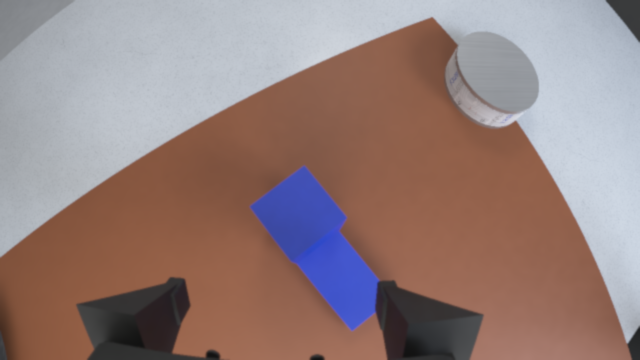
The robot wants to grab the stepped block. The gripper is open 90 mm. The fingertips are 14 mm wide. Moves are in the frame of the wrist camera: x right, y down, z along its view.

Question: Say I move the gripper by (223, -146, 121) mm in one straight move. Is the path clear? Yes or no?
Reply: No

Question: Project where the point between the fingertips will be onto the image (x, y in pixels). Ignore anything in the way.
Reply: (530, 85)

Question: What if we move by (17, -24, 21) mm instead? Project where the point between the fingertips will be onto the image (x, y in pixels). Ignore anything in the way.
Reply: (316, 238)

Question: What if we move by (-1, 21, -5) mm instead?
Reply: (278, 341)

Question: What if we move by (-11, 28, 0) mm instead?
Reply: (260, 348)

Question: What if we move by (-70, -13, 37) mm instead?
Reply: (172, 249)

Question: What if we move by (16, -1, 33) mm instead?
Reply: (315, 275)

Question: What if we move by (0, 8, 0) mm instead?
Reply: (279, 312)

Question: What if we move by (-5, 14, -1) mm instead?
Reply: (269, 324)
